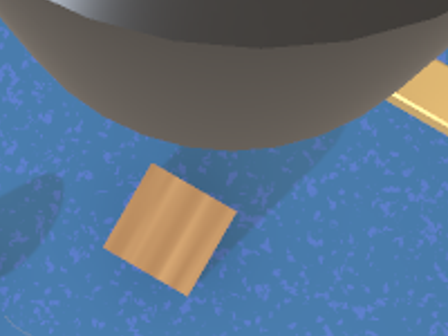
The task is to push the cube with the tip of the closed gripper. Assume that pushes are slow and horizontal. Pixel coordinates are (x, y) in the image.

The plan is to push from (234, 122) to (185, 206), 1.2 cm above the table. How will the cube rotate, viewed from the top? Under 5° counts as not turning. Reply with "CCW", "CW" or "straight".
straight
